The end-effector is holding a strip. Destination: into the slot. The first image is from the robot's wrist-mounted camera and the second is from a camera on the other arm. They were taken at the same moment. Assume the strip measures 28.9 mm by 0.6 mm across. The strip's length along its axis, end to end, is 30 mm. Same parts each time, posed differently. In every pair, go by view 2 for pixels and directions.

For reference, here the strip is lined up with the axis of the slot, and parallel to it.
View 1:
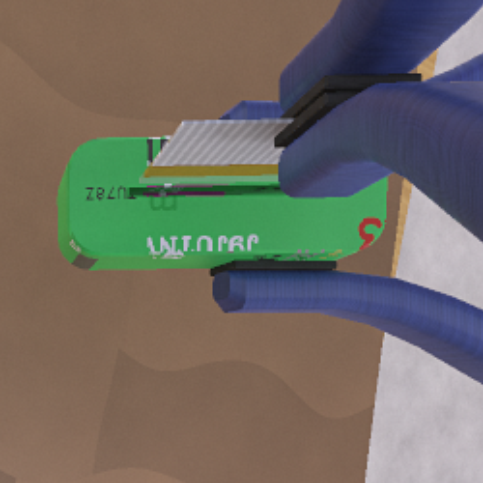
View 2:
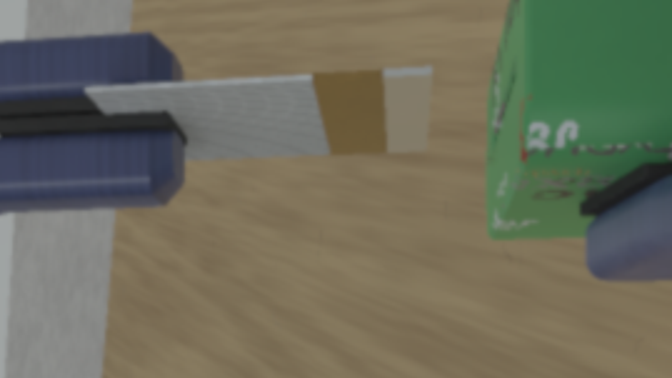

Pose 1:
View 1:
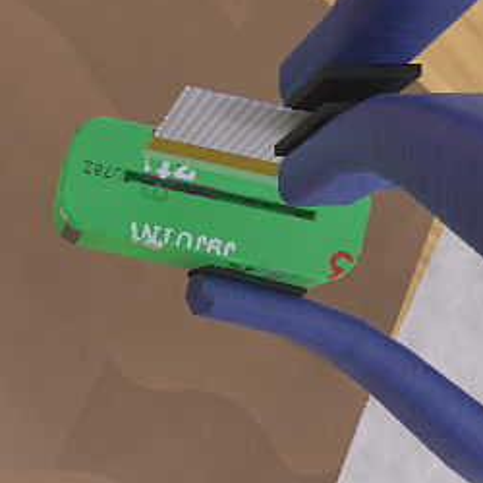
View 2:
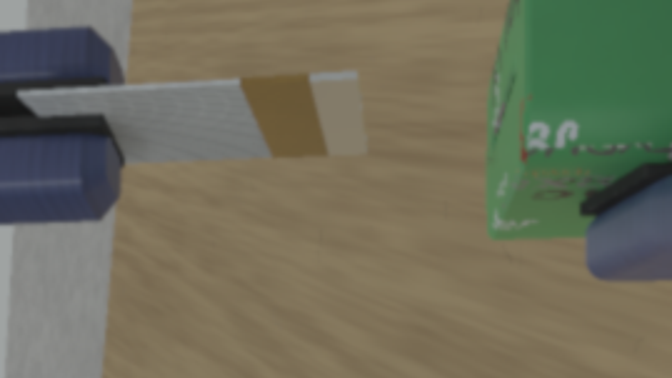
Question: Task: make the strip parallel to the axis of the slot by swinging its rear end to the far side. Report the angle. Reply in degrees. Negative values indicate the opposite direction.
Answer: 0

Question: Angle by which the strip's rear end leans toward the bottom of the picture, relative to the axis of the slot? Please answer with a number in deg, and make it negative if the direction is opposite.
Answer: 0

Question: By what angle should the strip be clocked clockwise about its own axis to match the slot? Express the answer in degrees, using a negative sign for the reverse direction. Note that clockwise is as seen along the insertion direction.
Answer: 0

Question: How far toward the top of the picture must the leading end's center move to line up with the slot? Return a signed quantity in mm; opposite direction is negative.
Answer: 0

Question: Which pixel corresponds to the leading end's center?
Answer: (362, 117)

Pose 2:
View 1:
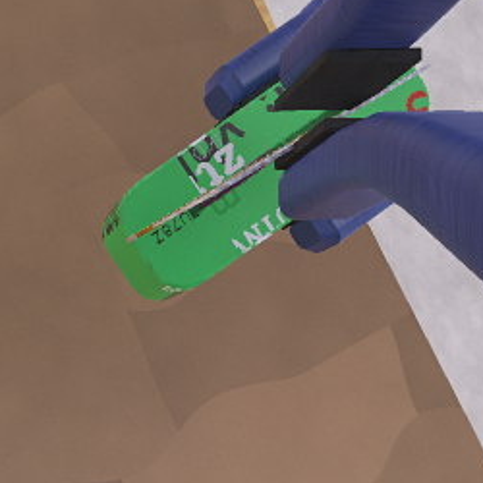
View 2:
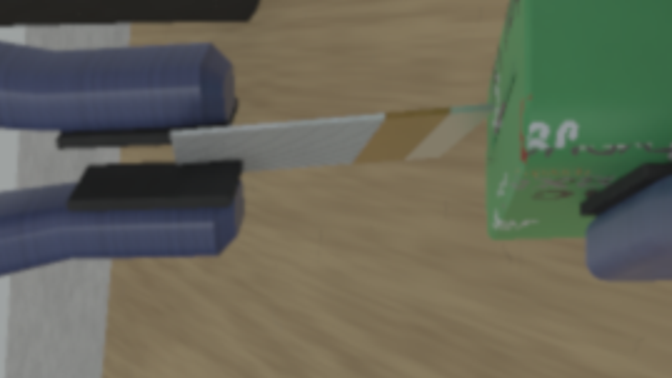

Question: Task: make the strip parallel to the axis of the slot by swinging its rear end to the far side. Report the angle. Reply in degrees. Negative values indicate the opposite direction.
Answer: +9

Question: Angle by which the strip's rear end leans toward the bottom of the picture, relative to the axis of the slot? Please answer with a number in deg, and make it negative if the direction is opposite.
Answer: +2

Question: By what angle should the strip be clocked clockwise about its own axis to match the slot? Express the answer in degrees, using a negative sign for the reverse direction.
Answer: -4

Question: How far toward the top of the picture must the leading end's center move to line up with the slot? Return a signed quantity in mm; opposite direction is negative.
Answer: +2

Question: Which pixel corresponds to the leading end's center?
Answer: (463, 133)

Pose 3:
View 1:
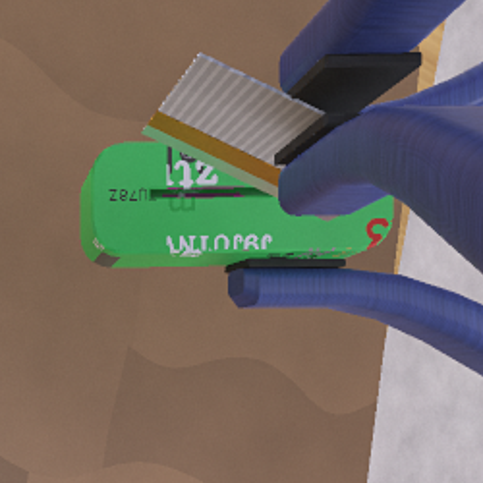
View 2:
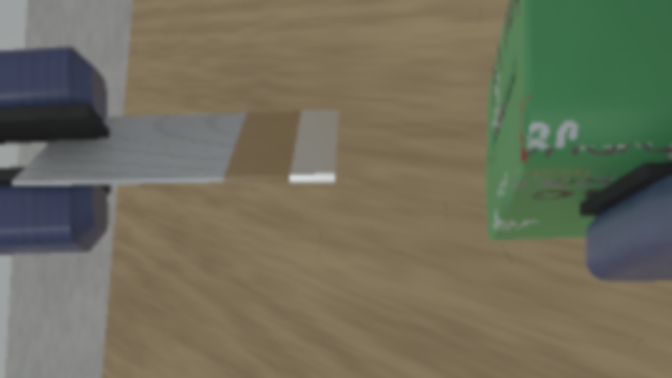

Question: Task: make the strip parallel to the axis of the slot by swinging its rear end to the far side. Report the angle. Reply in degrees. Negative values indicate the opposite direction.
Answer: +2

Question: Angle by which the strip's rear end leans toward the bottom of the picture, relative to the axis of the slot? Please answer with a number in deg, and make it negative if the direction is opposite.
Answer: -1

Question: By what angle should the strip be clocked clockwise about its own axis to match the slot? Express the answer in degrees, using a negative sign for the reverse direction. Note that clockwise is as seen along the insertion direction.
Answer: -25

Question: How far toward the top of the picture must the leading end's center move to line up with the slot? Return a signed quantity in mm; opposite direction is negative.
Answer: +2

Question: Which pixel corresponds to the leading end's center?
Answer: (336, 141)

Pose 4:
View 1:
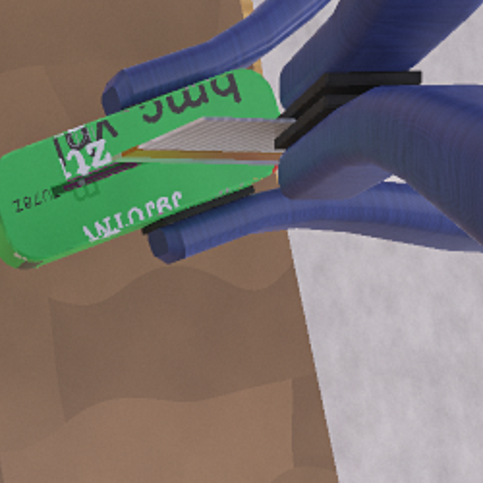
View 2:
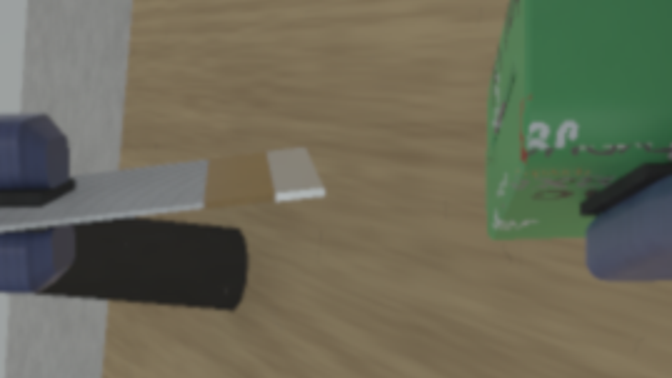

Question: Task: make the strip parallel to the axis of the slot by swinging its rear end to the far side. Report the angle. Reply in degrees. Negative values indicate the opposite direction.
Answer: +7

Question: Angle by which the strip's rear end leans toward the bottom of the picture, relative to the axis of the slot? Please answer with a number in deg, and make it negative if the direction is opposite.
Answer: +4

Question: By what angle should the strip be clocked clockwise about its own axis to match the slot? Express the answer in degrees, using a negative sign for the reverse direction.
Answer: -20

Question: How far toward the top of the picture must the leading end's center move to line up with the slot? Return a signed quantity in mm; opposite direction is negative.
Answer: +4

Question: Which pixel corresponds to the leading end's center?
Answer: (313, 168)
